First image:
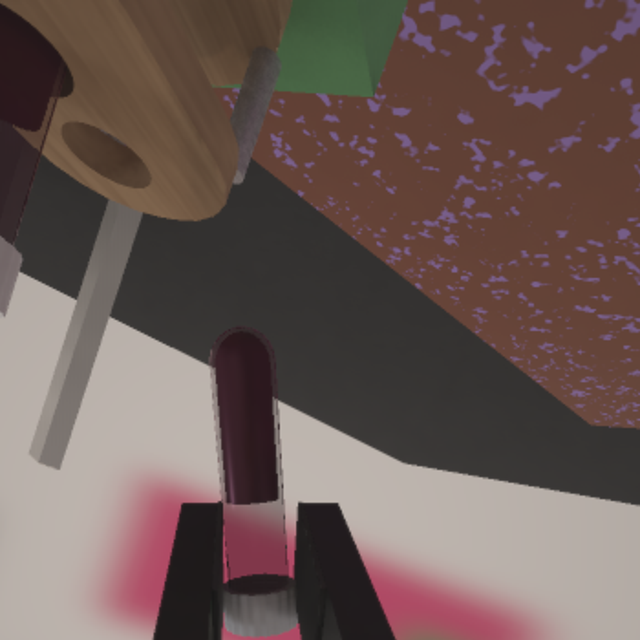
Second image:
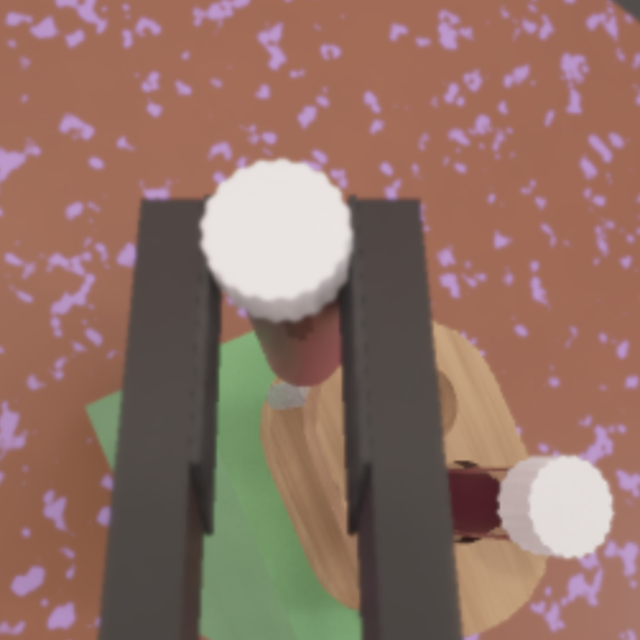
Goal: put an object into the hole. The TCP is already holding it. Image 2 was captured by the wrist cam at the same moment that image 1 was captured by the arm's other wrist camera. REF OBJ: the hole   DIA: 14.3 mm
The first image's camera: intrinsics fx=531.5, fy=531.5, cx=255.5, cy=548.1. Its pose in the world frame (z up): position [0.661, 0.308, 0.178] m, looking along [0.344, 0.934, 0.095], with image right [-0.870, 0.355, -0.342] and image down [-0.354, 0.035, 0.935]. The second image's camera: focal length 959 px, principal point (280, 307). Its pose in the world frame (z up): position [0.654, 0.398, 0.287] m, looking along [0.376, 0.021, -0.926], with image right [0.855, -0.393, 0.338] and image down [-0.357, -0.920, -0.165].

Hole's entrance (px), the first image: (107, 157)
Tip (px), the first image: (239, 327)
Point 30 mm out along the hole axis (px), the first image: (49, 343)
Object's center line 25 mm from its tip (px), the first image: (250, 471)
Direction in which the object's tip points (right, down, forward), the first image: [-0.07, -0.97, -0.22]
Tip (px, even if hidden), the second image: (306, 356)
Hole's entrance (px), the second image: (421, 404)
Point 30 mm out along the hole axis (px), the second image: (518, 389)
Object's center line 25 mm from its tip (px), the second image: (295, 311)
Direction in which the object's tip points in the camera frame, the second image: [0.08, 0.28, 0.96]
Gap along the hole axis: 15 mm
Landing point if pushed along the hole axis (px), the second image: (272, 367)
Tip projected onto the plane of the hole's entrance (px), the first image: (270, 240)

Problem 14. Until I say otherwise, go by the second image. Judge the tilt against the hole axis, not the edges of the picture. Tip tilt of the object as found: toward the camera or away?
As found, the tip is tilted 23° away from the camera.

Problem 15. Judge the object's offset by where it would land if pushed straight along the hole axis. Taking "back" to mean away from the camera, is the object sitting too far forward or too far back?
too far forward

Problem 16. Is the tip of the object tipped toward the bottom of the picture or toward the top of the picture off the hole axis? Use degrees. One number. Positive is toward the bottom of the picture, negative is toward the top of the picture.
11

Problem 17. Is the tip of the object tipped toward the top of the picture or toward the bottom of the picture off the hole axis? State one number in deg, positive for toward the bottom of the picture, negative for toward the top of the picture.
11

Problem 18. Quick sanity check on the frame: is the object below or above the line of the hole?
Above

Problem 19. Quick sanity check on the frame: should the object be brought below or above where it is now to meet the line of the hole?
Below

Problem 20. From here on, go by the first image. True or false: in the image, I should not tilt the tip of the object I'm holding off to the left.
True

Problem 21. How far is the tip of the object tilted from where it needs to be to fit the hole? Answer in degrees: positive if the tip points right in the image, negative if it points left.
-25°
